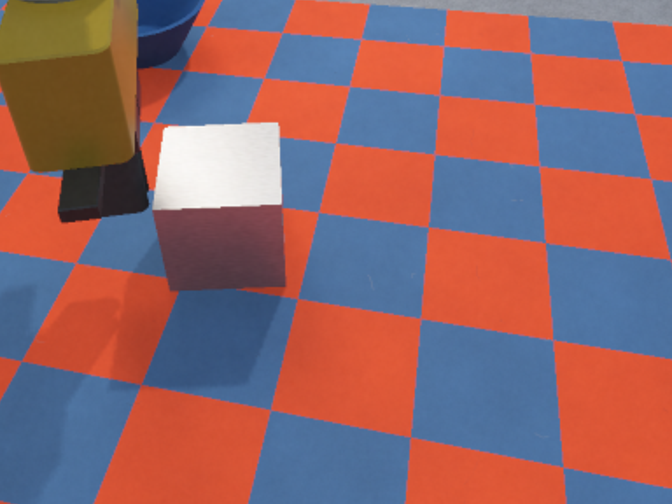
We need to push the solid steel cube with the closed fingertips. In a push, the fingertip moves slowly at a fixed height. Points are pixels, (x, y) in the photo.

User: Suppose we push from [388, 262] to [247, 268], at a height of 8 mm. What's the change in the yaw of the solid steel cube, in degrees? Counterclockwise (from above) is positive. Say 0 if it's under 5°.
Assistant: -14
